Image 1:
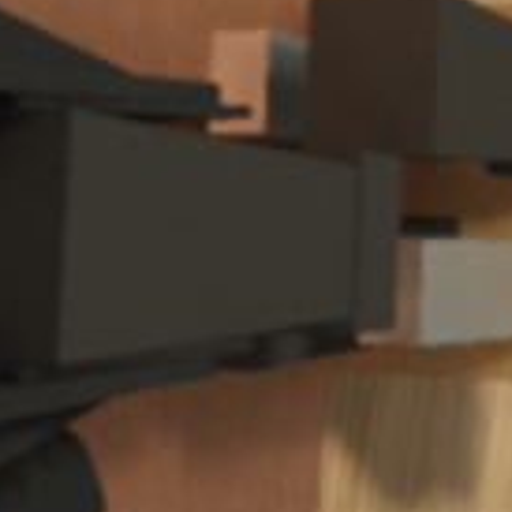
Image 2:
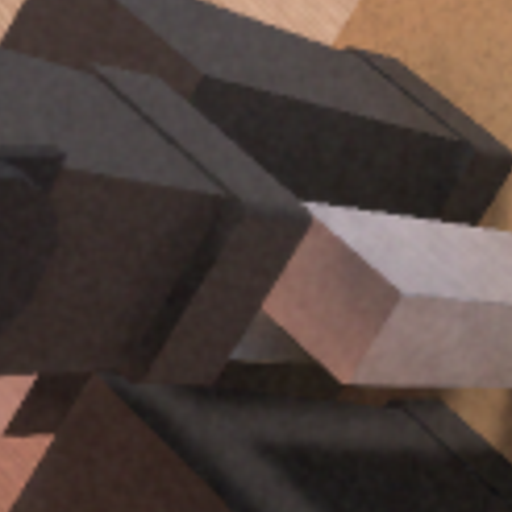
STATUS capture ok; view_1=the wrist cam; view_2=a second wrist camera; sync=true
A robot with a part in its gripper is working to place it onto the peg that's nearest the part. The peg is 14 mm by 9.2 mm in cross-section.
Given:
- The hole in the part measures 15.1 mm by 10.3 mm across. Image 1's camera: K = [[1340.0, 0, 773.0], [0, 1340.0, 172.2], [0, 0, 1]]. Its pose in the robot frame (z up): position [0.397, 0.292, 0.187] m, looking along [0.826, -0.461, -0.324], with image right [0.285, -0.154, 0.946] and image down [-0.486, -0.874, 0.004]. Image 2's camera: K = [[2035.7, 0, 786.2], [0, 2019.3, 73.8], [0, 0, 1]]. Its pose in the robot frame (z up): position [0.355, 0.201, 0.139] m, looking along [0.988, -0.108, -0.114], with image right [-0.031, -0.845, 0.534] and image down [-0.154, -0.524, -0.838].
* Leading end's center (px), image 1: x=342, y=241
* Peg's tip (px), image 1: x=390, y=291
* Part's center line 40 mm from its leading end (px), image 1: x=74, y=235
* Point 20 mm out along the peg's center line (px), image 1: x=288, y=295
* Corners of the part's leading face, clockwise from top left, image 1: x=290, y=154, x=403, y=154, x=396, y=331, x=282, y=326
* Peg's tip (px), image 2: x=320, y=291
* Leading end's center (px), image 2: x=182, y=228
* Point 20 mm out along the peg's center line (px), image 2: x=149, y=276
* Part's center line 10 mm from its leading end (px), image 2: x=89, y=216
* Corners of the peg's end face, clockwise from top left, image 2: x=296, y=199, x=403, y=293, x=345, y=386, x=240, y=289
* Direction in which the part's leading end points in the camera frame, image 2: [0.43, 0.15, 0.89]
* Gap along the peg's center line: 11.6 mm
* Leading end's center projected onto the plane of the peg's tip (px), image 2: x=278, y=239
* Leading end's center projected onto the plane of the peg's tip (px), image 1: x=398, y=242
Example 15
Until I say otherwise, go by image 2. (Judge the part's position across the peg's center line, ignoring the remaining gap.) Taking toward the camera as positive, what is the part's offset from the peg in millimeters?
-5.1 mm
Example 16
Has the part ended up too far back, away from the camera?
Yes
